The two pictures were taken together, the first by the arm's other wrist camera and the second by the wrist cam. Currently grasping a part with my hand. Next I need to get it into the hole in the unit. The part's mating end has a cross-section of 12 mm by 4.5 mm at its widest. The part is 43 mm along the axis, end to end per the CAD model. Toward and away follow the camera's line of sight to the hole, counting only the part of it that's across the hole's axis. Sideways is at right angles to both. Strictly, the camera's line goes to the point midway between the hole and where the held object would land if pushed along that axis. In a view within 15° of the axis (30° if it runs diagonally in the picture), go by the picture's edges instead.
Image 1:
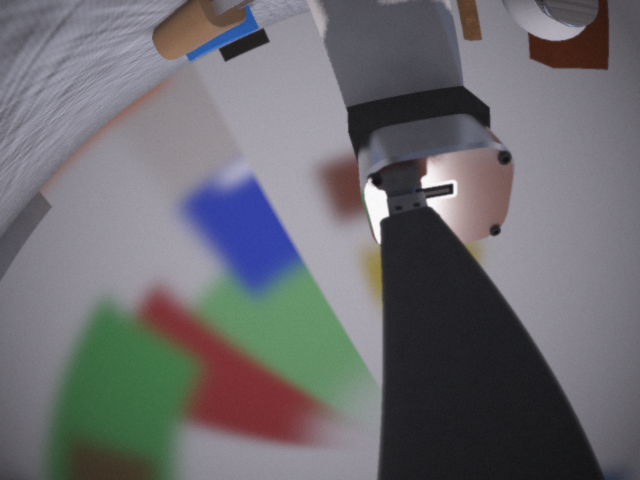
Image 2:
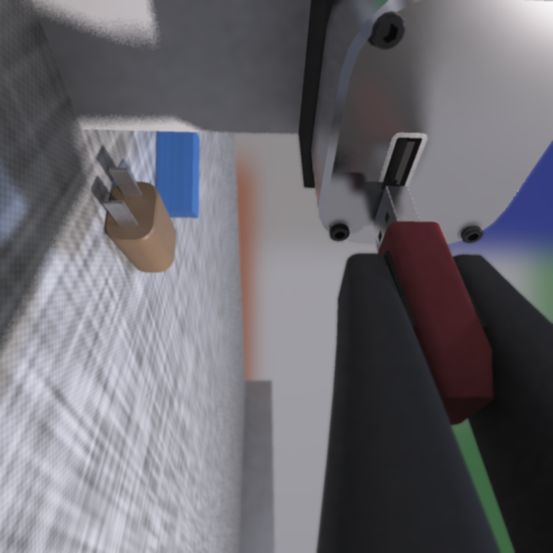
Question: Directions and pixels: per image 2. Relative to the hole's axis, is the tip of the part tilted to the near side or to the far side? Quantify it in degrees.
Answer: 0 degrees
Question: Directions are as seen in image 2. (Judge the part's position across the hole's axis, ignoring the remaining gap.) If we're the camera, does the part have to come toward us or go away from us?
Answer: toward us
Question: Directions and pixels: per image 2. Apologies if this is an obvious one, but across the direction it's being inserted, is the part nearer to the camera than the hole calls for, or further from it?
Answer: further
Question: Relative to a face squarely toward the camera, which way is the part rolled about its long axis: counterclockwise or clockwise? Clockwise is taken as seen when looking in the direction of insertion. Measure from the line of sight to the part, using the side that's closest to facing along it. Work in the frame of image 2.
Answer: clockwise
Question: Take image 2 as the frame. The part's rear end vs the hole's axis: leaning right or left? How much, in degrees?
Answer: 0 degrees
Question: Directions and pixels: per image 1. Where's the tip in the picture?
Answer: (405, 200)
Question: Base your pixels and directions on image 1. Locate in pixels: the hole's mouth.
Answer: (435, 191)
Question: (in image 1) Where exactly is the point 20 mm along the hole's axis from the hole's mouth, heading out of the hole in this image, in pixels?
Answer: (452, 239)
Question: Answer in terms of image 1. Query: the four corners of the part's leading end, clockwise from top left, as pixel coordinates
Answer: (385, 197), (423, 190), (425, 202), (387, 209)
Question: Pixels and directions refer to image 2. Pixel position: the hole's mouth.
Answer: (399, 166)
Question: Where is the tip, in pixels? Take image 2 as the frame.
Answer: (388, 208)
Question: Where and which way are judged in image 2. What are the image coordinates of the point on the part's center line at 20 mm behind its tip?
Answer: (411, 283)
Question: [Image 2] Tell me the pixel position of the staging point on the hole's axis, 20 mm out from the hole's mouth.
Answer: (428, 241)
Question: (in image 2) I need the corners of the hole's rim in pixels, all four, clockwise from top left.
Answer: (397, 137), (422, 137), (402, 191), (379, 191)
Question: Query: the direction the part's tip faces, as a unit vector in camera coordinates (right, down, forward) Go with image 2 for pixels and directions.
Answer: [-0.02, -0.79, 0.62]
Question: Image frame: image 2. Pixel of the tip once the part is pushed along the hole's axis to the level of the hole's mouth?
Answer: (387, 205)
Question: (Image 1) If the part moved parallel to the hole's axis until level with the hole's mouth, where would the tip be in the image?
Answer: (405, 197)
